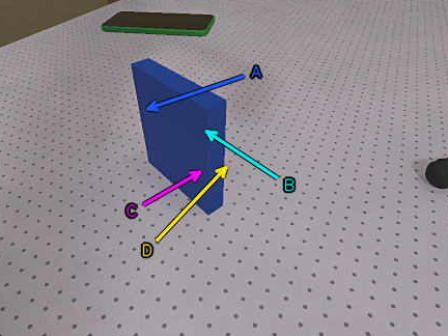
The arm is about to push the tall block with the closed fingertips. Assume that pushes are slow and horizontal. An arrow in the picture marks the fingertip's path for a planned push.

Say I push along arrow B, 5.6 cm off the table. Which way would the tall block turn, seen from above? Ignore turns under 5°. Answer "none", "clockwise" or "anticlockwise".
none
